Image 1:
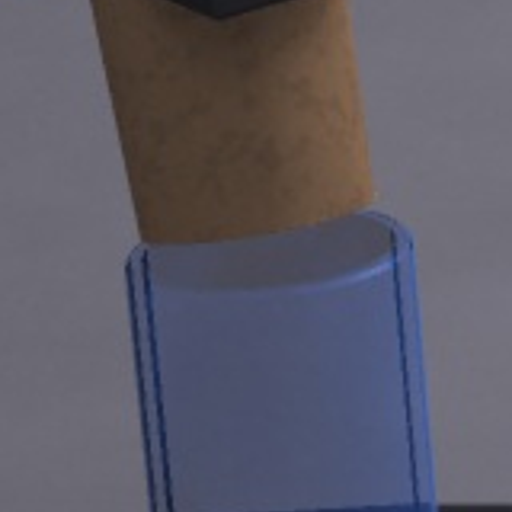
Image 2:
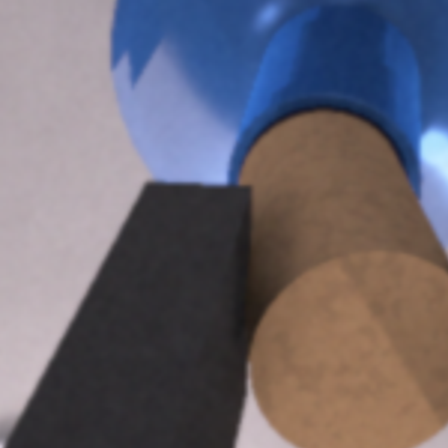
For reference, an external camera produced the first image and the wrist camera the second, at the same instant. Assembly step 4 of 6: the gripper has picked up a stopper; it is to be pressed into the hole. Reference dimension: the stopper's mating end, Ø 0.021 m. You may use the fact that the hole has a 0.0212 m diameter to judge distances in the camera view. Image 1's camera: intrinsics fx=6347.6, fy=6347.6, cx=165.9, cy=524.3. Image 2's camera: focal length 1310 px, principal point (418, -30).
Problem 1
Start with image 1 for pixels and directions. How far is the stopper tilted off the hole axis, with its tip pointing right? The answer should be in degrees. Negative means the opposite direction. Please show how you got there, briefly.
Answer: Tip at (258, 219)
10 mm back along its center line: (237, 100)
If it were straight, that would be at (246, 103)
The difference has a component of 9.2 px left
At about 12.13 px/mm, that's 9.2 / 12.13 = 0.8 mm
Its tail end leans asin(0.8 / 10) = 5° that way, so its tip points right
So: 5

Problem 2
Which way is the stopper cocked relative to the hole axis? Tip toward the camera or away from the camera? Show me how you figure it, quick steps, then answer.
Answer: If it were straight, the stopper would be seen about 73° from end-on
It's seen about 82° from end-on
Its tail end leans 82 - 73 = 9° away from the camera, so its tip points toward the camera
So: Toward

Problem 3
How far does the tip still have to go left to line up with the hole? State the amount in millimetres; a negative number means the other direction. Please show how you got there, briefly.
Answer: Tip at (258, 219), hole at (268, 248)
Gap along the axis ≈ 2.8 mm
Pushed straight in, it lands at (261, 251)
Its miss has a component of 7.3 px left
Scale that way ≈ 12.04 px/mm
Offset = 7.3 / 12.04 = 0.6 mm
So: -0.6
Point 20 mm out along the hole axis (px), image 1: (246, 16)
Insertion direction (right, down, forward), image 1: [0.10, 0.93, 0.34]
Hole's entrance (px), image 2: (324, 185)
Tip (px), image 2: (320, 188)
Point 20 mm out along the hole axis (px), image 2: (313, 261)
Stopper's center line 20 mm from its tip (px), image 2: (342, 267)
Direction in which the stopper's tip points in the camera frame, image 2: [-0.19, -0.26, 0.95]
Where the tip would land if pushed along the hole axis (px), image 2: (321, 179)

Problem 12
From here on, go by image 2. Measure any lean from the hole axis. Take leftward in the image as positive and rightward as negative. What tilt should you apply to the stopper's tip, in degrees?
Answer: -10°

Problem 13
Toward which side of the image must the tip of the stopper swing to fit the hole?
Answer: Right
